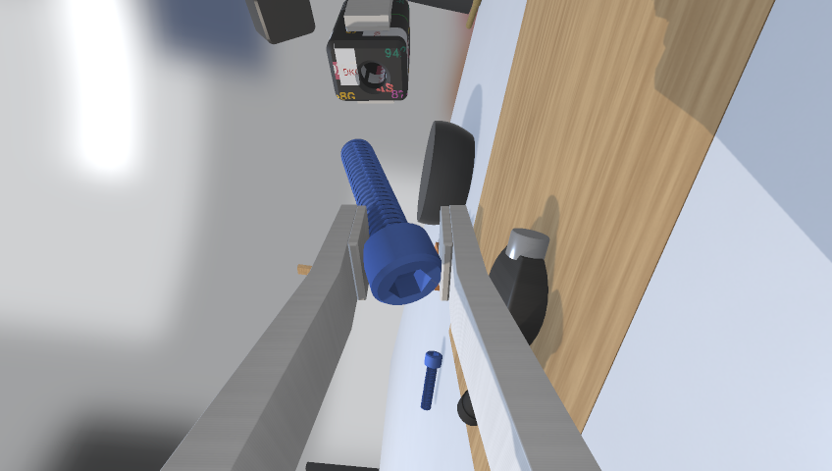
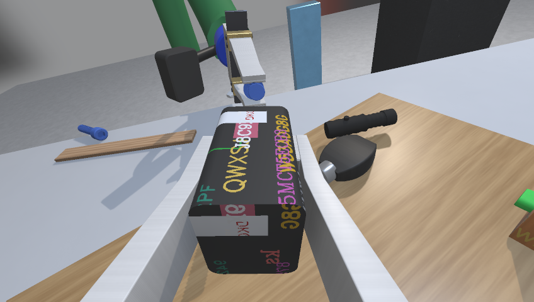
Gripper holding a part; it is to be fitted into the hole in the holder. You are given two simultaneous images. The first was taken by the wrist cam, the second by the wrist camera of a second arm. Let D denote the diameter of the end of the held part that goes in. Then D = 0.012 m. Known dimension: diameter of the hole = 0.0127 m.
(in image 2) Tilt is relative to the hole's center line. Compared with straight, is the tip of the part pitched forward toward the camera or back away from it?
The tip is pitched forward toward the camera.
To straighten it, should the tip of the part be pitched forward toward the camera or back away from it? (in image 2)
The tip should be pitched back away from the camera.
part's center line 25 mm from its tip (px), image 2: (255, 90)
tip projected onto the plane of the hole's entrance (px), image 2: (252, 142)
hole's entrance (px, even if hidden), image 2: (259, 142)
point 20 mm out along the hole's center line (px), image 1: (368, 101)
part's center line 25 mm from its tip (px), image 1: (373, 195)
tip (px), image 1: (356, 153)
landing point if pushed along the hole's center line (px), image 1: (372, 71)
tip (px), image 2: (256, 92)
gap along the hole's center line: 59.2 mm
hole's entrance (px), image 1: (372, 77)
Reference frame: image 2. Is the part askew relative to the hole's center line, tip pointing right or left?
right
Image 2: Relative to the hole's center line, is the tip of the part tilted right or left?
right
